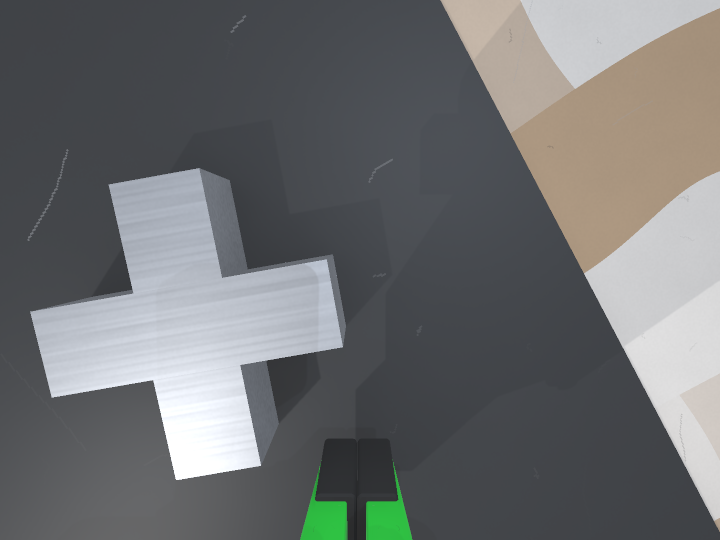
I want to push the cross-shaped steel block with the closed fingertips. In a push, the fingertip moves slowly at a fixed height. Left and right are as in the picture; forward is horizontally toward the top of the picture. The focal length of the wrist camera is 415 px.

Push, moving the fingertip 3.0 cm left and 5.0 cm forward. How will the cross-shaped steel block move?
It slides, and turns counterclockwise by about 15° (seen from above).

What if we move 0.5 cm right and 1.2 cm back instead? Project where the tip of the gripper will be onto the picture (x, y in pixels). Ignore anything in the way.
(376, 522)

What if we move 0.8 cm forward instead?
(357, 454)

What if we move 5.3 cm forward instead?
(357, 291)

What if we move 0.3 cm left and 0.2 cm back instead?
(344, 491)

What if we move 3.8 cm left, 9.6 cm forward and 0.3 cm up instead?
(203, 123)
